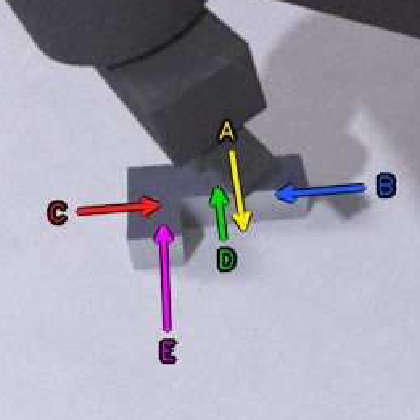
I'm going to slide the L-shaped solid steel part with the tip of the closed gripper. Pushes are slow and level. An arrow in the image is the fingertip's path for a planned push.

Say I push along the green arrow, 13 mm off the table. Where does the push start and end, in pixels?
From (223, 238) to (217, 190)

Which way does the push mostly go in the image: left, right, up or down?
up

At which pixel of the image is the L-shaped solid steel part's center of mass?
(205, 201)

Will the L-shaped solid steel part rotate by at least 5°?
Yes.
